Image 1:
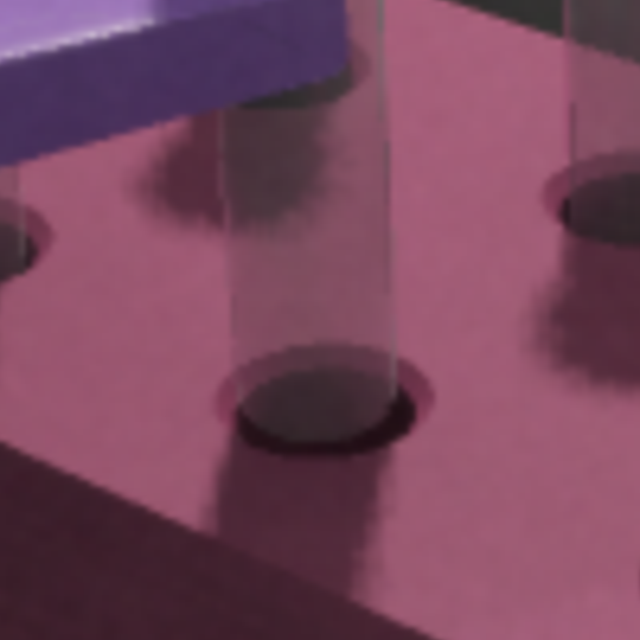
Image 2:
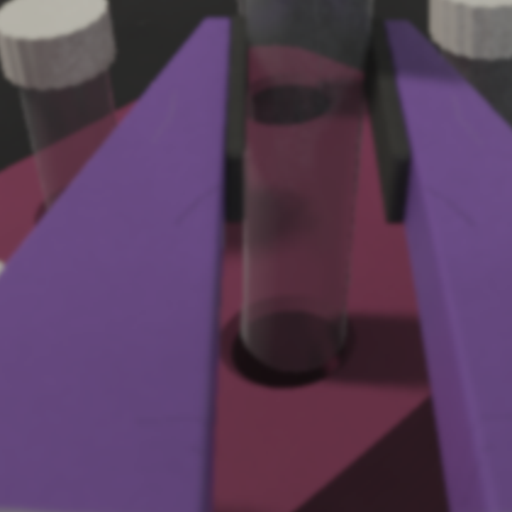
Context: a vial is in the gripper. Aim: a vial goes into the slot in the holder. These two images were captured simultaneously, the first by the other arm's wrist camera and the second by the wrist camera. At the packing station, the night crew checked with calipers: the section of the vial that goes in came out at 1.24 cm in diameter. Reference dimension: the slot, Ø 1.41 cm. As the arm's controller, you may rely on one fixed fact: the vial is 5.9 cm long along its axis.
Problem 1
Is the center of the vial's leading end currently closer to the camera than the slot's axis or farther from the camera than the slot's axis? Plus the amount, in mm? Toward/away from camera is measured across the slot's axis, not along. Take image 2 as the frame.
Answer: Closer, 0.6 mm
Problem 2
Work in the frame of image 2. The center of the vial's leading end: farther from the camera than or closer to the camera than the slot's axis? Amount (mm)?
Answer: Closer, 0.6 mm
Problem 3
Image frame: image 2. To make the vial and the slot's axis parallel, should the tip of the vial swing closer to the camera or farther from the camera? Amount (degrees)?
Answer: Closer, 1°
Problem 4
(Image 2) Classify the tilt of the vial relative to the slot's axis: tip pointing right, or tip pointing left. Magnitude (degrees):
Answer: Left, 6°
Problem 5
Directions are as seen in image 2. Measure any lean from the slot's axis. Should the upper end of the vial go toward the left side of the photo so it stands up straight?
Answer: Yes
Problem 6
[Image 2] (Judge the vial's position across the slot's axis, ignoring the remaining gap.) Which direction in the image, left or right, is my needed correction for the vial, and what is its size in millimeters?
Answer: Left, 0.8 mm
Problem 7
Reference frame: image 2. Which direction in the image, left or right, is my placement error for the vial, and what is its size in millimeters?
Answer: Right, 0.8 mm
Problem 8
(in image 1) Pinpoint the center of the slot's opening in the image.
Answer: (324, 399)
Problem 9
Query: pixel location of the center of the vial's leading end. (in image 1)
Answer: (317, 397)
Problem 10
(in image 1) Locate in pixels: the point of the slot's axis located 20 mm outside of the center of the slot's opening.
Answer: (314, 170)
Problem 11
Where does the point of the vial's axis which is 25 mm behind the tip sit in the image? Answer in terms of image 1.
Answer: (302, 125)
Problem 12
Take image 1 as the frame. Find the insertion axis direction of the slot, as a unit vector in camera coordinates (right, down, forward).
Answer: [0.00, 0.85, 0.52]
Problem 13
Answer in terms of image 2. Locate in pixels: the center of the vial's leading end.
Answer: (293, 338)
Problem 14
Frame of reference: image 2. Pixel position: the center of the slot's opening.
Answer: (286, 340)
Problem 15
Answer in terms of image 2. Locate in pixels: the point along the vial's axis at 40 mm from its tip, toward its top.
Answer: (307, 54)
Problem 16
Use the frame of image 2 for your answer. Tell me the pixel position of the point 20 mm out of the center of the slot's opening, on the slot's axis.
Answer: (274, 212)
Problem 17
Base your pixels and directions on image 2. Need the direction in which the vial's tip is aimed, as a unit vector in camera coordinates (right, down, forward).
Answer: [-0.01, 0.89, 0.46]
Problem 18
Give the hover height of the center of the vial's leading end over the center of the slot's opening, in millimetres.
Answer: 0.7 mm
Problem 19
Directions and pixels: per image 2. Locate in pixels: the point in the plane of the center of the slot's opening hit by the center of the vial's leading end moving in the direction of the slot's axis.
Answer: (293, 343)
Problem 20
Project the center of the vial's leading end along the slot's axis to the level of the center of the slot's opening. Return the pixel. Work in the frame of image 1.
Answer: (317, 405)
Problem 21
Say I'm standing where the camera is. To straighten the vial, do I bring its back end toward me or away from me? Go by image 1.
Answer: Away
